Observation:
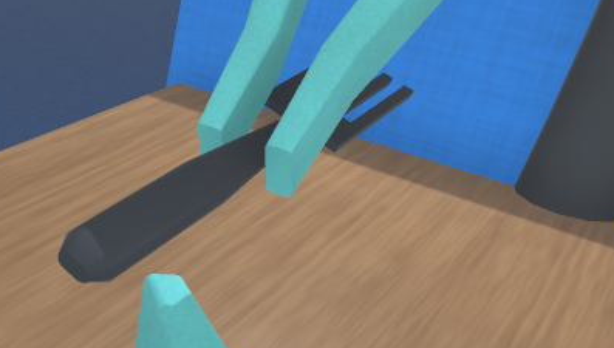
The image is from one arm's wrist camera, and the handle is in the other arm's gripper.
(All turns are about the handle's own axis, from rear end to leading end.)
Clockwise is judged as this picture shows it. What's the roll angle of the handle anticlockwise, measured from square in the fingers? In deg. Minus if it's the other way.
-15.8
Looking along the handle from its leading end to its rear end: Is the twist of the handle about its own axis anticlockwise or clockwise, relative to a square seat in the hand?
Clockwise
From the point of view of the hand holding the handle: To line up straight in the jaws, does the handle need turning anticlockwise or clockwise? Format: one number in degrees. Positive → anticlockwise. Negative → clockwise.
-15.8
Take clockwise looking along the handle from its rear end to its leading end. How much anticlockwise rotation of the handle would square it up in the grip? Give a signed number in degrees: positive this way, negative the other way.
-15.8
